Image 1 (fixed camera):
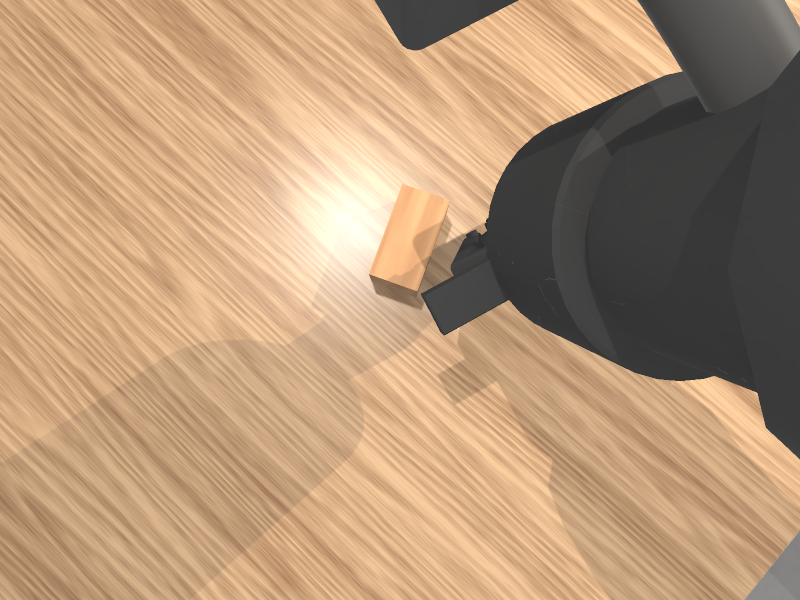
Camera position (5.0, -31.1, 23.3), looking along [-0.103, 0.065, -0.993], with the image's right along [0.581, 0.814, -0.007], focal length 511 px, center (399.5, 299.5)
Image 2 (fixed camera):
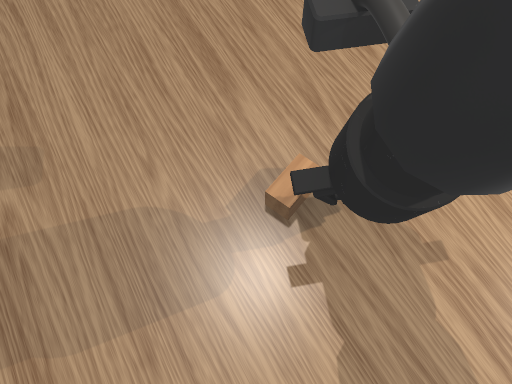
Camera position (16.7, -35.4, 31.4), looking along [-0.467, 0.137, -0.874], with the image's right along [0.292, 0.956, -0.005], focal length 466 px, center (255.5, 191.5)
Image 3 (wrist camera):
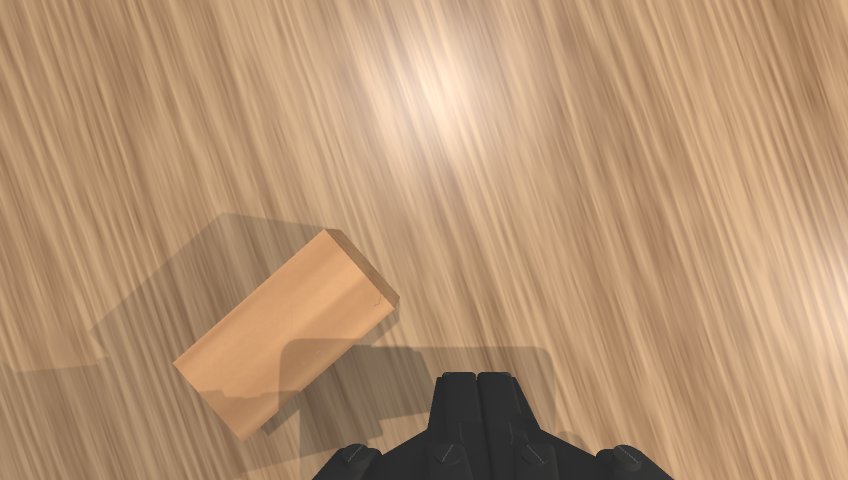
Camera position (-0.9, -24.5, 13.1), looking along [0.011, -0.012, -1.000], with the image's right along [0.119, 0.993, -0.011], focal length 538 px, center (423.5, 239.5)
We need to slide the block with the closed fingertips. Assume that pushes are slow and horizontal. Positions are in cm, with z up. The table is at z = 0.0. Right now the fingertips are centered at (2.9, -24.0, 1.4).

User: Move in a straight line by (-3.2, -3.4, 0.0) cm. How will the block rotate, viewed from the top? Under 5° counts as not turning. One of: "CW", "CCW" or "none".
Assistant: CCW

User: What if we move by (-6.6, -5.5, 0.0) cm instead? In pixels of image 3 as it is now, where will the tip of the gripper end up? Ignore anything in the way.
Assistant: (186, 130)
